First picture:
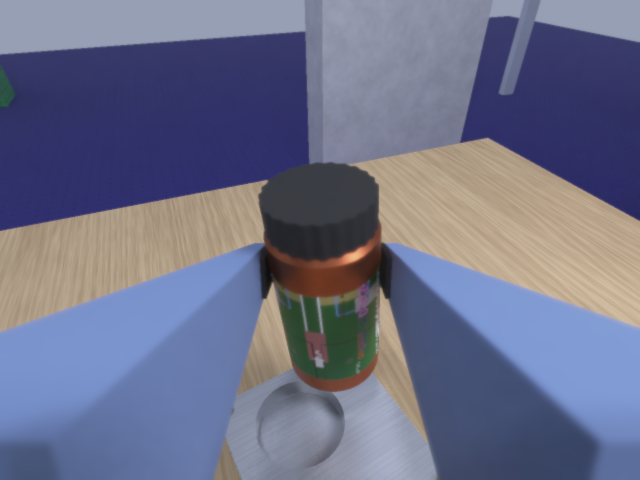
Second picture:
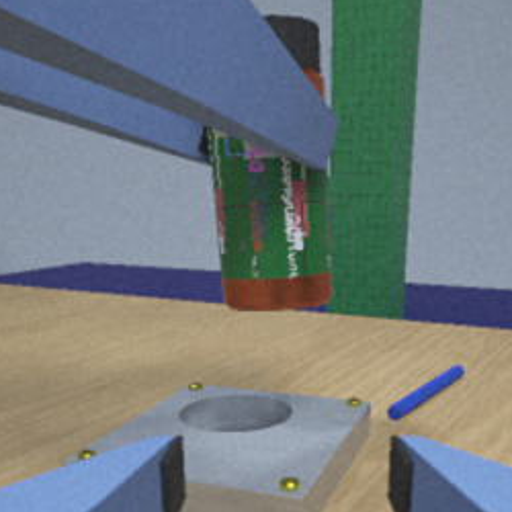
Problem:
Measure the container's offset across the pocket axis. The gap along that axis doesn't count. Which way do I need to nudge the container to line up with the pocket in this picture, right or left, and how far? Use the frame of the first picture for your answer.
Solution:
Left, 16.4 mm
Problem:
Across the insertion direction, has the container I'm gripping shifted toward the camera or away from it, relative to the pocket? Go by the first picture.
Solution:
It has shifted away from the camera.
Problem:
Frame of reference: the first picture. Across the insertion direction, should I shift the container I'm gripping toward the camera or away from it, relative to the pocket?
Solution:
I should shift it toward the camera.
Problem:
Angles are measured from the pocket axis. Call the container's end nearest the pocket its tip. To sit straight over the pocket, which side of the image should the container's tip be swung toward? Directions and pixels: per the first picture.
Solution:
Left
